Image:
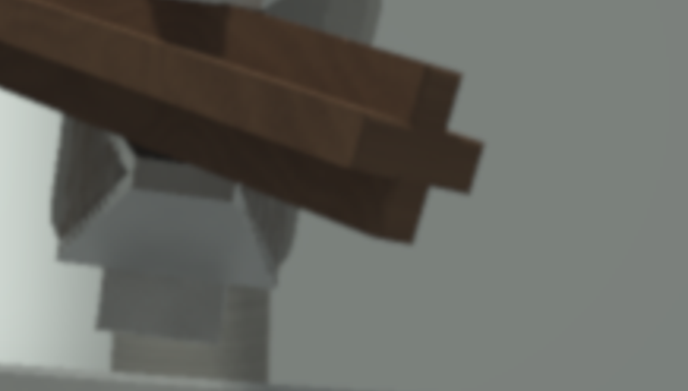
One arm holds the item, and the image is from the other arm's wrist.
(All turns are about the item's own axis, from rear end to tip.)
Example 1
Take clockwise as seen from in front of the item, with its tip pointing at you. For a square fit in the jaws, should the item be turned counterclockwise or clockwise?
Counterclockwise
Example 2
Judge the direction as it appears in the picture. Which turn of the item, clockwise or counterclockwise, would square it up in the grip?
Counterclockwise
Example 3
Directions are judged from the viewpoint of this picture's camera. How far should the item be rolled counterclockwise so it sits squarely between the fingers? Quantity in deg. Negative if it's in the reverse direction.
11
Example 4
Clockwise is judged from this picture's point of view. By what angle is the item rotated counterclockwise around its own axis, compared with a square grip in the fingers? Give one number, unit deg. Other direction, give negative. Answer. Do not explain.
-11
